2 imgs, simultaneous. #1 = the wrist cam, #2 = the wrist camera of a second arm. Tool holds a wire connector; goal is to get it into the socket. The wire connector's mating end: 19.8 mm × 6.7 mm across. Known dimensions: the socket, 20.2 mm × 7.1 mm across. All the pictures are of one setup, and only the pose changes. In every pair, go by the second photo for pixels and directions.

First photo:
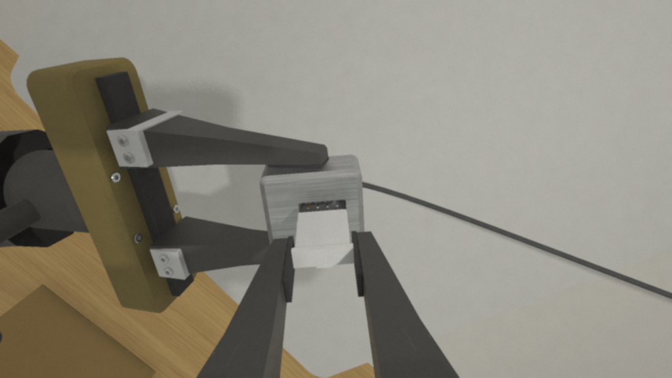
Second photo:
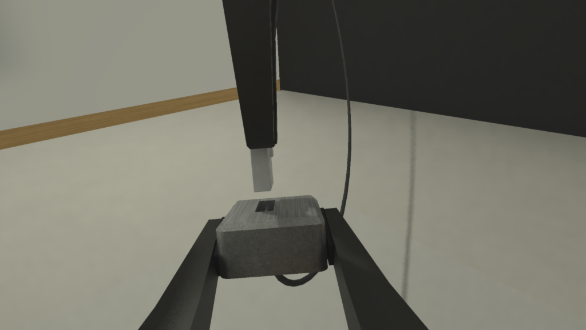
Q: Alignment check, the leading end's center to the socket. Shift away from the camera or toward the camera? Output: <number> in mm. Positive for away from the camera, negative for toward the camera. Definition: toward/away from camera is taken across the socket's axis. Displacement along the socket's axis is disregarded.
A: 0

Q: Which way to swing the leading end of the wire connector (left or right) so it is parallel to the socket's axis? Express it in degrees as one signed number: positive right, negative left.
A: 0.0

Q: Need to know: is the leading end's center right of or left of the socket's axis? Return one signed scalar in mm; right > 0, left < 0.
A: 0

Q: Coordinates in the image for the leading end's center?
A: (264, 187)

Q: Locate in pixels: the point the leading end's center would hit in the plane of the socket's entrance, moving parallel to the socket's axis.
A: (265, 205)

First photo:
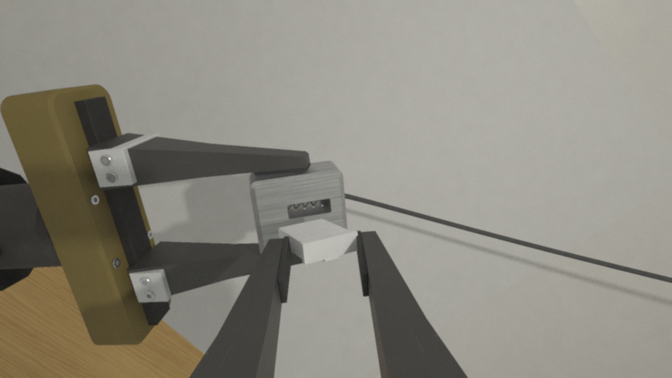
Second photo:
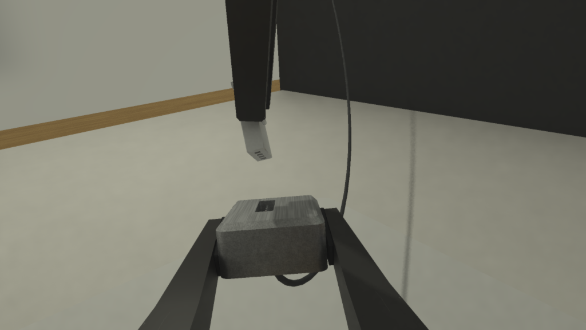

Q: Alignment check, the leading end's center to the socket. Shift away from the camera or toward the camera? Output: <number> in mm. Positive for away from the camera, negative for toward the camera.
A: +7

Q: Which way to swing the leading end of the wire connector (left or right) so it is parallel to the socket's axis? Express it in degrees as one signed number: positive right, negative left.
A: -7.2

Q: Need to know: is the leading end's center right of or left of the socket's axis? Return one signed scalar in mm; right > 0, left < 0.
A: 0

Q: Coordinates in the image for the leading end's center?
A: (260, 155)

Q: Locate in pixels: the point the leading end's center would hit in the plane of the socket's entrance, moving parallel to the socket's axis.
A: (265, 209)

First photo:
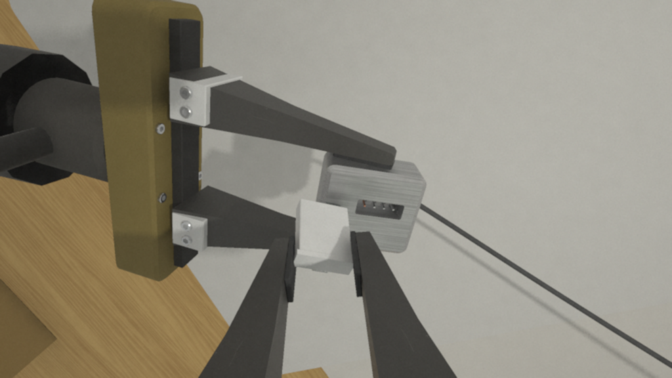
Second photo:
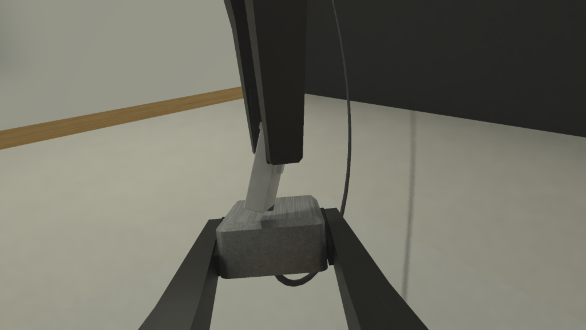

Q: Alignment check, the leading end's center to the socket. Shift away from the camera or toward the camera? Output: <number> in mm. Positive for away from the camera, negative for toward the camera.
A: +25

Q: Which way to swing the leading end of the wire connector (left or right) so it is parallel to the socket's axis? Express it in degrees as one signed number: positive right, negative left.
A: +16.9

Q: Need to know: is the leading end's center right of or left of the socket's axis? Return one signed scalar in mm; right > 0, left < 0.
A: -2

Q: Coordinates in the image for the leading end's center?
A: (260, 206)

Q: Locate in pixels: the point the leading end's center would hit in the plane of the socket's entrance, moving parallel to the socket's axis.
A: (261, 221)

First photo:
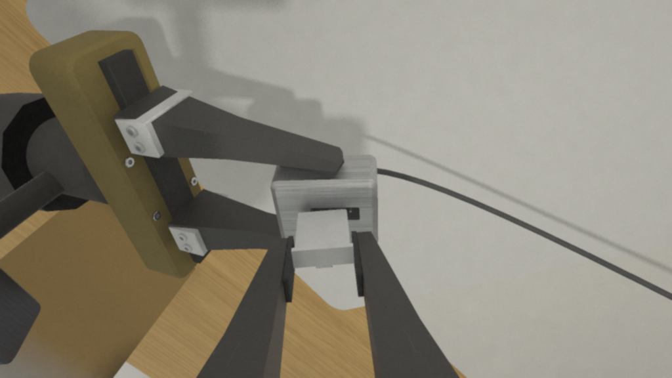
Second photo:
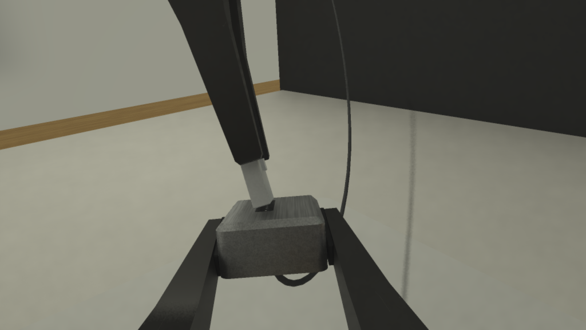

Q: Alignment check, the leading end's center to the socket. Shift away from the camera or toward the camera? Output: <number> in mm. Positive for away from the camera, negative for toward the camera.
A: +5

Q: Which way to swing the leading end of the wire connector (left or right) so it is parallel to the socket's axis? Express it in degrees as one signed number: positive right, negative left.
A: -12.0

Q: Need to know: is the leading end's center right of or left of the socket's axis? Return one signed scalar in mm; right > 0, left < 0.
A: 0

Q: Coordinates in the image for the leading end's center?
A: (264, 203)

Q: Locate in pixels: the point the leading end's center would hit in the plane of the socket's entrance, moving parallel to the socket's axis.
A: (264, 208)

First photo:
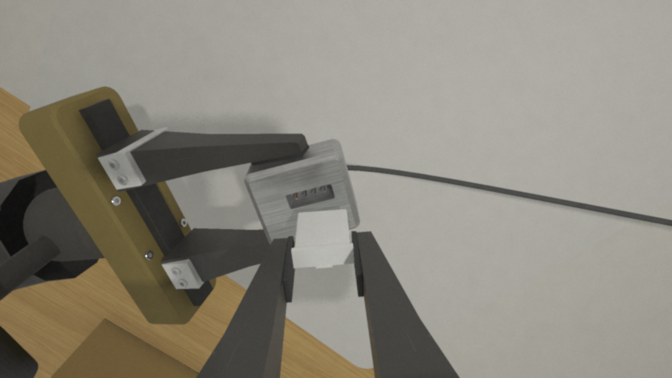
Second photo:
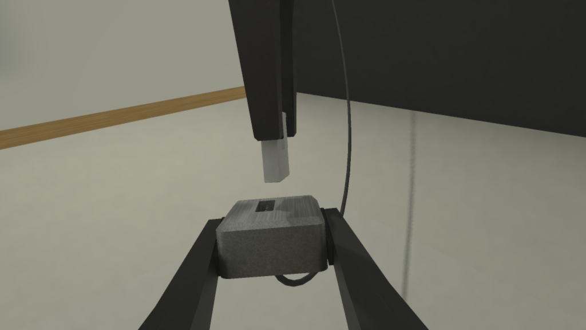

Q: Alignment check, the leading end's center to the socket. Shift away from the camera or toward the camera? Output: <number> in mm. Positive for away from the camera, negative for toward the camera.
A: -3

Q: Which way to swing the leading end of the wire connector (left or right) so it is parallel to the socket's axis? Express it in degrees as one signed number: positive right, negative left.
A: 0.0

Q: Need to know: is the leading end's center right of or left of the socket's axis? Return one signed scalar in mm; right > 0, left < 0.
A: +6

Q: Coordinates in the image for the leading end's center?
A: (277, 178)

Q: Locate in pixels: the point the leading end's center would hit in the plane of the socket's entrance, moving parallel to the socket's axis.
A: (279, 202)

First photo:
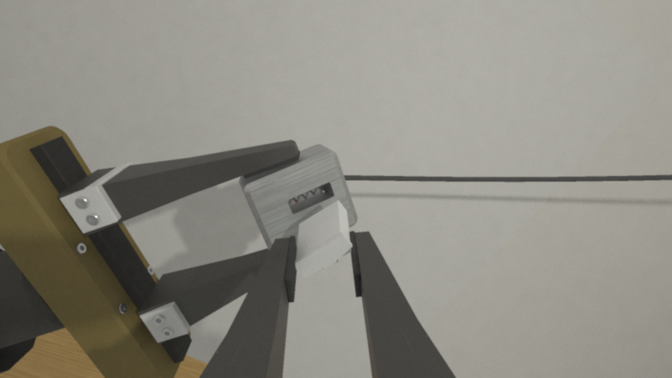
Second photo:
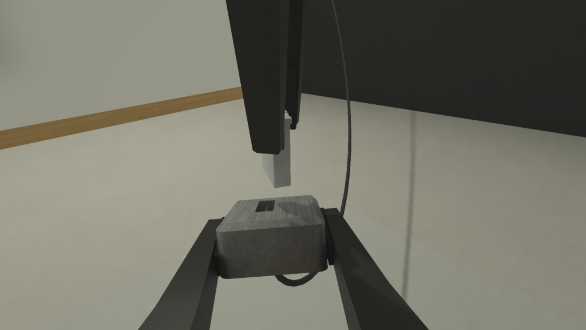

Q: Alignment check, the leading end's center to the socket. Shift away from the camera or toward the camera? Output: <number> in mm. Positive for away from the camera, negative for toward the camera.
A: +1

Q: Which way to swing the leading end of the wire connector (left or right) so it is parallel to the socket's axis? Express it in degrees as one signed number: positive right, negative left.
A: +2.3

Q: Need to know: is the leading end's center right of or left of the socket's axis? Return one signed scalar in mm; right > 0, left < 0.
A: +5

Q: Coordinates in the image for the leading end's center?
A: (275, 176)

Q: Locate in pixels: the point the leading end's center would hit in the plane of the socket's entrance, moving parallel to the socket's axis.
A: (278, 204)
